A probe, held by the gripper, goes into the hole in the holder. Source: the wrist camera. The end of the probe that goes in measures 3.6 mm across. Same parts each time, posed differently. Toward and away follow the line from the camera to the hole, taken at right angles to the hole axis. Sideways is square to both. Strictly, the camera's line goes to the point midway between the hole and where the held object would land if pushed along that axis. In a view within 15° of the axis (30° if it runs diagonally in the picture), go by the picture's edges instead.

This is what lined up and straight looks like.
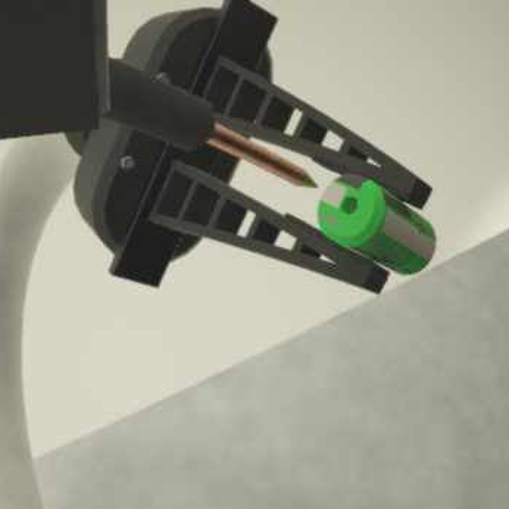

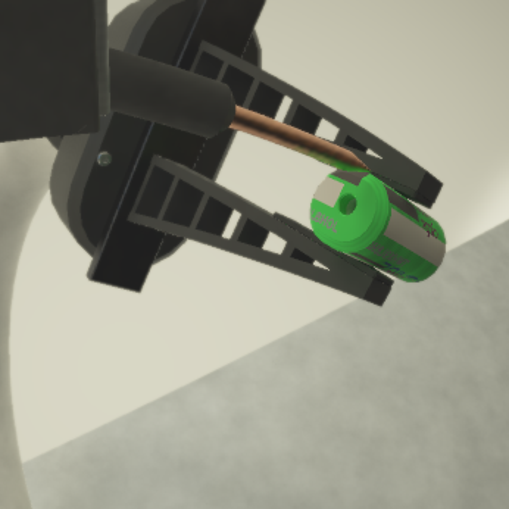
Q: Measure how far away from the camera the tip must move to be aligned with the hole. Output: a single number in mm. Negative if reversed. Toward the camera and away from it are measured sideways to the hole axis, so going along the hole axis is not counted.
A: 1

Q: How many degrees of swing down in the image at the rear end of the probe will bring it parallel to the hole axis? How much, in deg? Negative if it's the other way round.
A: -7

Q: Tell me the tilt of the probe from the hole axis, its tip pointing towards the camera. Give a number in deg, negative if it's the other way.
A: 12

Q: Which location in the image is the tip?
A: [369, 171]

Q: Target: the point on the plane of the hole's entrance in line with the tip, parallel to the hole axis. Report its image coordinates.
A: [370, 171]

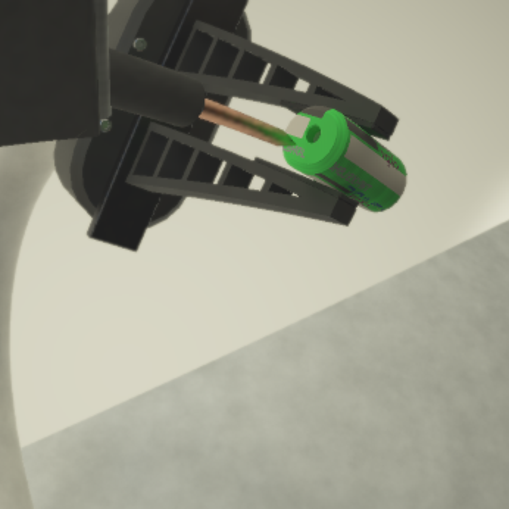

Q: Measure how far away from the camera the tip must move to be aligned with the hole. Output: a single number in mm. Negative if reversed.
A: 0

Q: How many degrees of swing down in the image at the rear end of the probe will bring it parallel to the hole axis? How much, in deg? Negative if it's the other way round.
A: -5

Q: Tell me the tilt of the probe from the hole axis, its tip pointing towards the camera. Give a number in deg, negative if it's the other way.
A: -10

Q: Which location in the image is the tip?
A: [295, 144]

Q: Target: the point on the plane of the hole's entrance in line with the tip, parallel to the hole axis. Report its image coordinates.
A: [302, 148]

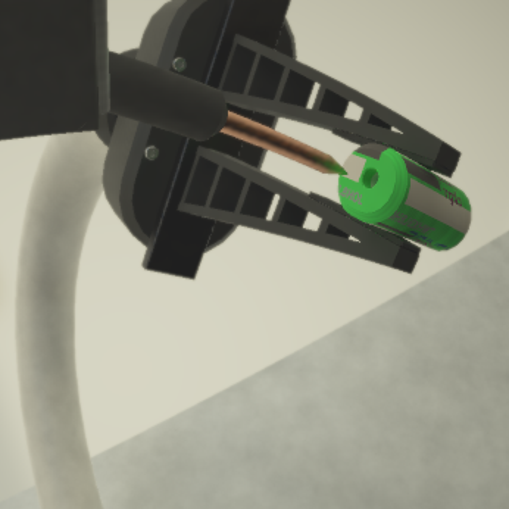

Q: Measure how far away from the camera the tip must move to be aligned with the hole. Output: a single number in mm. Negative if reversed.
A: -1

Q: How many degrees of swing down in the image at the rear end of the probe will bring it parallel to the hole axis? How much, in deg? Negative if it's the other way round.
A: 1

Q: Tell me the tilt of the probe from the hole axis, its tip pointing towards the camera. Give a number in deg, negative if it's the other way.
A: 2

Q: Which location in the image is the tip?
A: [346, 173]

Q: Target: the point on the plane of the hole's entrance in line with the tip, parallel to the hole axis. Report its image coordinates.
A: [365, 182]
